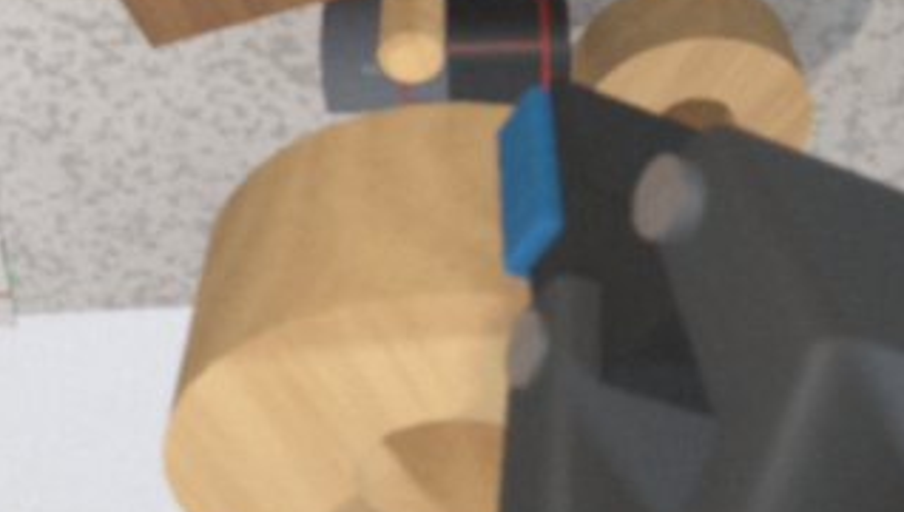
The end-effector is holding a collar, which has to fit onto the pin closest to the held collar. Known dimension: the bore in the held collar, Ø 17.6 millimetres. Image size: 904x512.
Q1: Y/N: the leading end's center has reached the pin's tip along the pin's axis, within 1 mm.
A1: No
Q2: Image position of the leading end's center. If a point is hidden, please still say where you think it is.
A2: (456, 282)
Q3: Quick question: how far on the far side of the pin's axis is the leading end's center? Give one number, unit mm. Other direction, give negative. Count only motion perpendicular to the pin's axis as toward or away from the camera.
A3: -0.6
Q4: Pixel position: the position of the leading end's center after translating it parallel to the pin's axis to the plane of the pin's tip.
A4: (455, 60)
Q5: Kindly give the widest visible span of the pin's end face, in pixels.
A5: 48
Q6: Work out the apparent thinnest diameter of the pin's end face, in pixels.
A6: 36
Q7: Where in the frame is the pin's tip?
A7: (410, 63)
